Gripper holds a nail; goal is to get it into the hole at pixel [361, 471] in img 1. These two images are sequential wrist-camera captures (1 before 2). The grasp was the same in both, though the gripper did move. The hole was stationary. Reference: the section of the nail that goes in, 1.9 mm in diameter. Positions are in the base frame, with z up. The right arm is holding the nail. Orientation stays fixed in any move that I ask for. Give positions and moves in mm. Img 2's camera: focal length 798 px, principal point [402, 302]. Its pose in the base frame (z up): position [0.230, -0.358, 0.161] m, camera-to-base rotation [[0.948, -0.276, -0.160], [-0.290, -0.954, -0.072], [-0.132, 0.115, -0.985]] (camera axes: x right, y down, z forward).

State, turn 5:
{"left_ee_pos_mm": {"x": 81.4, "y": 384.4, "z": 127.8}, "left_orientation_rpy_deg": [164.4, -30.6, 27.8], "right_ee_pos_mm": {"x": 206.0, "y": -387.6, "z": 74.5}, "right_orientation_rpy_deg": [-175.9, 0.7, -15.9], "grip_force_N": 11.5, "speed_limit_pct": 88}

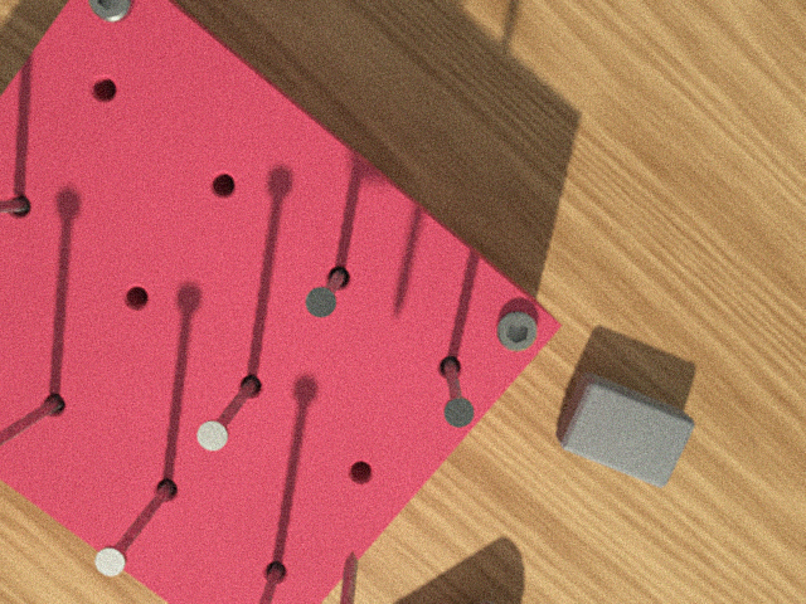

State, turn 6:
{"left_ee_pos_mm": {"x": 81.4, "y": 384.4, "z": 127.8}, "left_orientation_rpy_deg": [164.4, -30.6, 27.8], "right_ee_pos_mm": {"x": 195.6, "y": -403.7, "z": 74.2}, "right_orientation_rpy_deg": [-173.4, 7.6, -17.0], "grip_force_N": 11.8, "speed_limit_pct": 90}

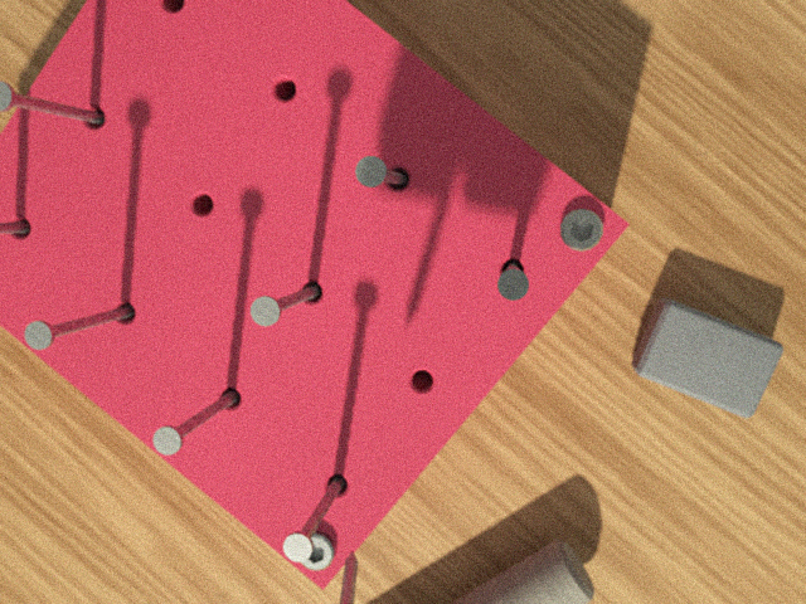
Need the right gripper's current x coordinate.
195.6
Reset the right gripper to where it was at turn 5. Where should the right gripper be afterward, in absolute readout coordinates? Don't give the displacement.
{"x": 206.0, "y": -387.6, "z": 74.5}
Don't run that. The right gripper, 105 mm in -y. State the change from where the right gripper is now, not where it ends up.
{"x": 0.0, "y": -105.0, "z": 0.0}
